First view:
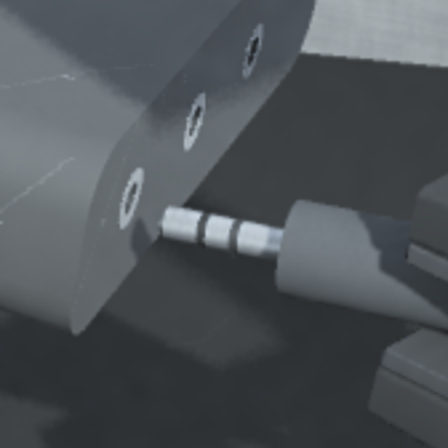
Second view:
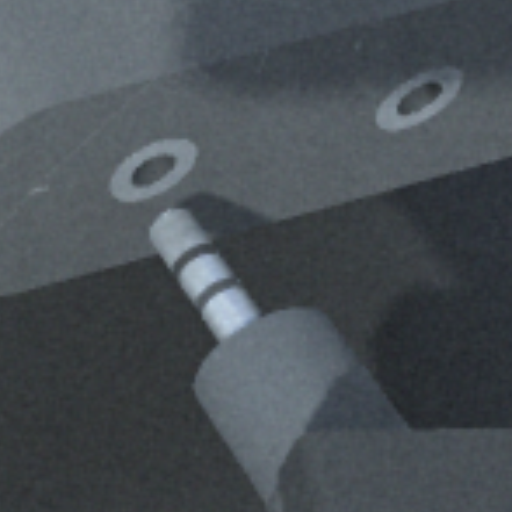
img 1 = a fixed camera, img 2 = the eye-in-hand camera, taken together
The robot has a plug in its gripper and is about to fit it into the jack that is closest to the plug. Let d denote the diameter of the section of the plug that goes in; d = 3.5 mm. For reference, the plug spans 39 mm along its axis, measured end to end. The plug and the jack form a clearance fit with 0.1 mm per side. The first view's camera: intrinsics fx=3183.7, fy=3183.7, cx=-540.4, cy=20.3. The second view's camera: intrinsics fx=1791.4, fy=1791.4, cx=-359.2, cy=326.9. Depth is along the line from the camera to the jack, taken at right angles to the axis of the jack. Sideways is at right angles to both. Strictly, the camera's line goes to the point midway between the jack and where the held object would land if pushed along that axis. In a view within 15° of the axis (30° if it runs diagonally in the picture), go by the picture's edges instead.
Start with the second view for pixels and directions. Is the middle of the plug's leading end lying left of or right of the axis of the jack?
left
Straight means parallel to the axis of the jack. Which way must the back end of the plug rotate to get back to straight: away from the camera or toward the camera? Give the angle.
Away from the camera, 5°
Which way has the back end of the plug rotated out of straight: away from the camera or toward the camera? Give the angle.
Toward the camera, 5°
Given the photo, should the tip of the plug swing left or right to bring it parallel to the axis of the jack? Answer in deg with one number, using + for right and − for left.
3
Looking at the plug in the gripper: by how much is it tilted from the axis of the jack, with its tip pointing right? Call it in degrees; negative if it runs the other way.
-3
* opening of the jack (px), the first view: (130, 198)
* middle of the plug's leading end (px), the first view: (162, 220)
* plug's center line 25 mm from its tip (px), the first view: (395, 269)
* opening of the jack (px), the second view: (153, 170)
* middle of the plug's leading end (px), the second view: (167, 221)
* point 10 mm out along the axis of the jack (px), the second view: (215, 272)
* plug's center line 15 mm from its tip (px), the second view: (269, 369)
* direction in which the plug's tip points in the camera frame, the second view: [-0.29, -0.72, 0.63]
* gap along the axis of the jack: 4.0 mm
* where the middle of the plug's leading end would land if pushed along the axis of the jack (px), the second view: (143, 181)
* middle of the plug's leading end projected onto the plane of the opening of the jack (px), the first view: (127, 209)
